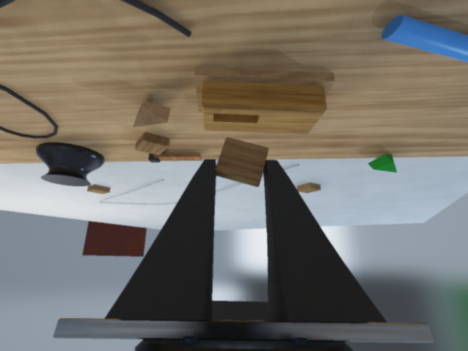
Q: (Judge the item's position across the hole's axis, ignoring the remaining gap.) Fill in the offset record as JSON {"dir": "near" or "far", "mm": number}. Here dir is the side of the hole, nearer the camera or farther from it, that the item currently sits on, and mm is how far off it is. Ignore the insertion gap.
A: {"dir": "far", "mm": 7}
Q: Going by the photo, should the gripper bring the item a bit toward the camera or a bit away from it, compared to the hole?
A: A bit toward the camera, 7 mm.
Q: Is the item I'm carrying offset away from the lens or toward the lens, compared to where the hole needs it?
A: It's offset away from the lens.
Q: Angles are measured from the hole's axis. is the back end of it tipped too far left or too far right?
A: left
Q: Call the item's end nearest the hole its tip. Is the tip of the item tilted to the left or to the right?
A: The tip is tilted to the right.
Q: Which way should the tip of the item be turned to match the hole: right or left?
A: Left
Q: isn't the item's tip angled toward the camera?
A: no
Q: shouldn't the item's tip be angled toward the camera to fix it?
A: yes
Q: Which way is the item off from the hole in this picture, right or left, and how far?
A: Right, 6 mm
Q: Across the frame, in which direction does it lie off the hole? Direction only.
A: right
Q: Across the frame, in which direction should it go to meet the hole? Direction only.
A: left
